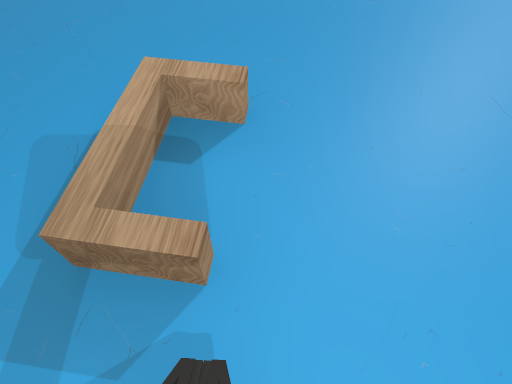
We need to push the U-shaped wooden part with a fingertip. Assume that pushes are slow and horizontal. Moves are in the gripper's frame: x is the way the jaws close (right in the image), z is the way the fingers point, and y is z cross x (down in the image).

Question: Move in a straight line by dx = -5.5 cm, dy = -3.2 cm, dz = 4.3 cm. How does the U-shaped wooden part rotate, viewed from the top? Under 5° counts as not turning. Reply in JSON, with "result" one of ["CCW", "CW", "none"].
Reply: {"result": "CW"}
